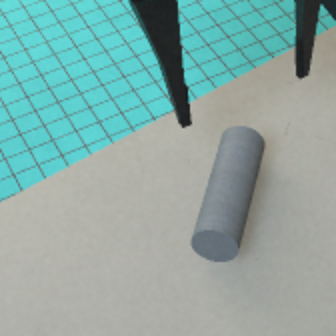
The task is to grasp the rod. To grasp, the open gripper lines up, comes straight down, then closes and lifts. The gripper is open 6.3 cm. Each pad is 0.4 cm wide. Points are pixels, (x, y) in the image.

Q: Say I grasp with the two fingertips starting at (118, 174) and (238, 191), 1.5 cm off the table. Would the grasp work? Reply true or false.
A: false
